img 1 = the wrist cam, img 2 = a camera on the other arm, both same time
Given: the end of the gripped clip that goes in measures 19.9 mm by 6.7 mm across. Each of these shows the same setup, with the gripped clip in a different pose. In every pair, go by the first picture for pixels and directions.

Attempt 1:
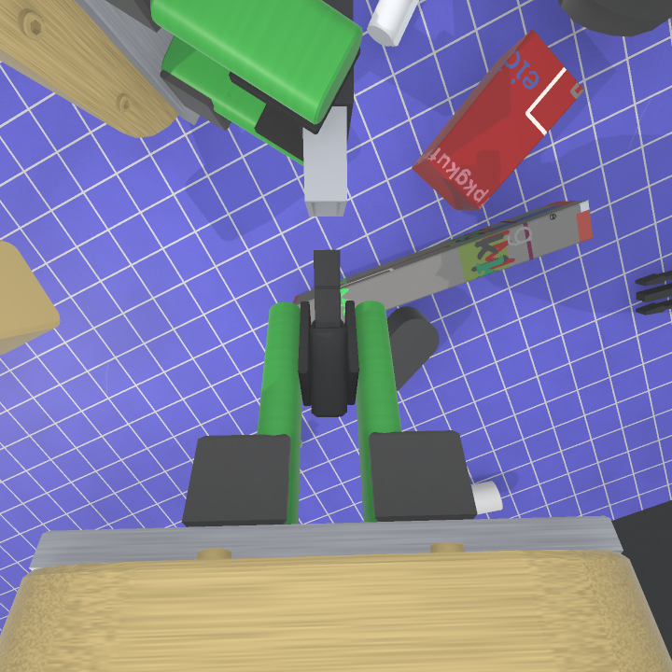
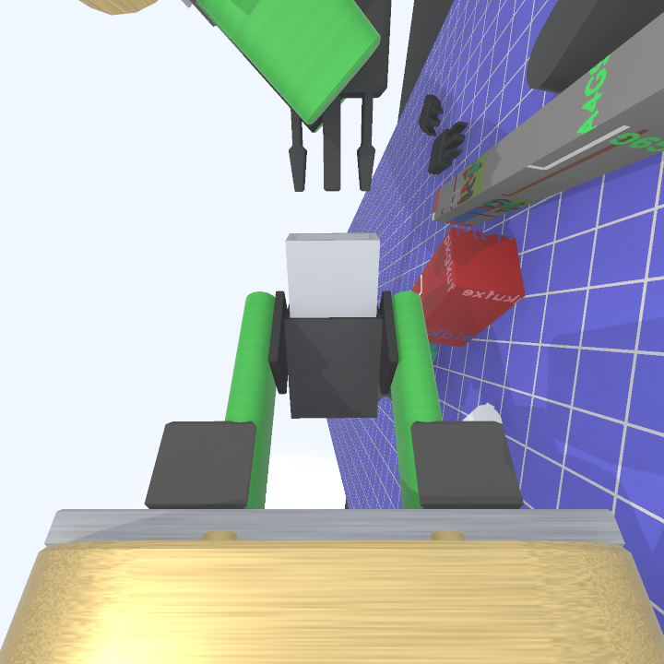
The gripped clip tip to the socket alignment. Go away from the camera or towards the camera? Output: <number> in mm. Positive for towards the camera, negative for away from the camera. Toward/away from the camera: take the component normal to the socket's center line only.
0.0
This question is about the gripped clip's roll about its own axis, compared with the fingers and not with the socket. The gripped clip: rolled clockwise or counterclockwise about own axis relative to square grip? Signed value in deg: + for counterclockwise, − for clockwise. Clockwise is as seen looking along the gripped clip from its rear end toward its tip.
0
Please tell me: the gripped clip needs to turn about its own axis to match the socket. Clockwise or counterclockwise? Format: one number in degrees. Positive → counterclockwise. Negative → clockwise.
0
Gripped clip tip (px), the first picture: (326,252)

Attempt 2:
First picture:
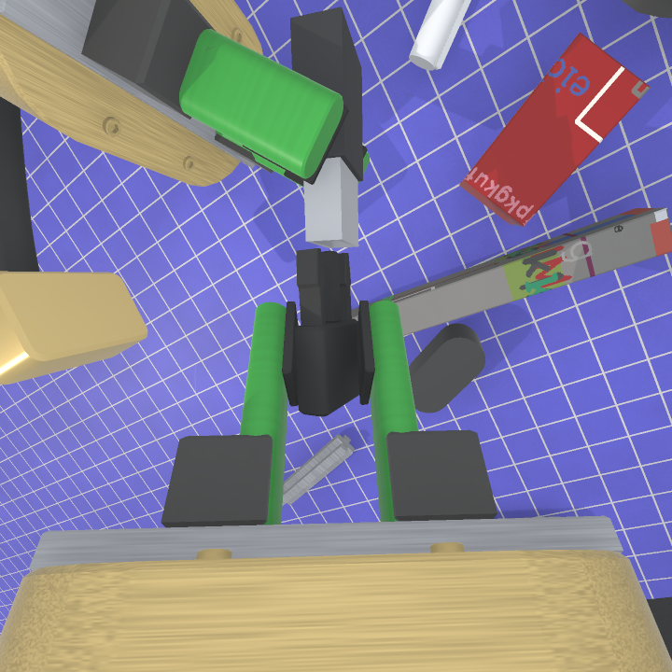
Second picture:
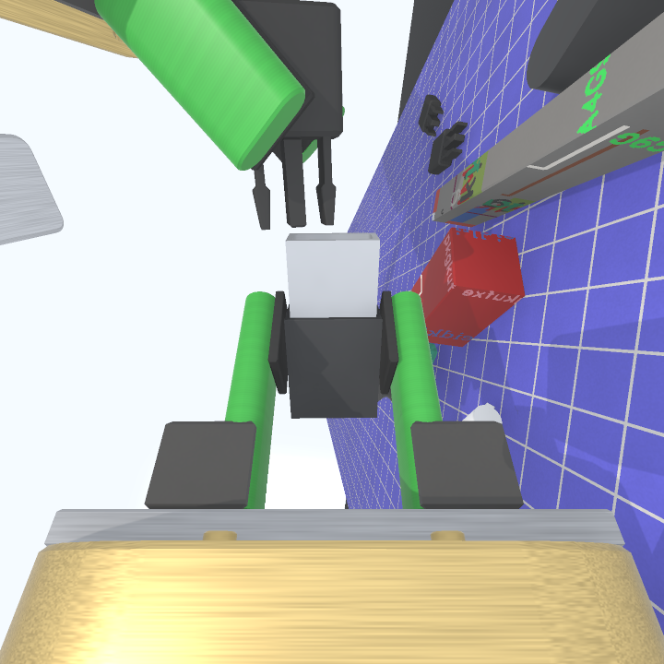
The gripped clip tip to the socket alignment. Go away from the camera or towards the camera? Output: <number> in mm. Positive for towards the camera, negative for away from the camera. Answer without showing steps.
-8.6
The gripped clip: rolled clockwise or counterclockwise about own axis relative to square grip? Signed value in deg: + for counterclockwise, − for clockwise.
30
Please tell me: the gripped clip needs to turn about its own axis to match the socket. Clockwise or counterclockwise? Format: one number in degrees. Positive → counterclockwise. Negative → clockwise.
-14
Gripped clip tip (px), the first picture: (324,252)
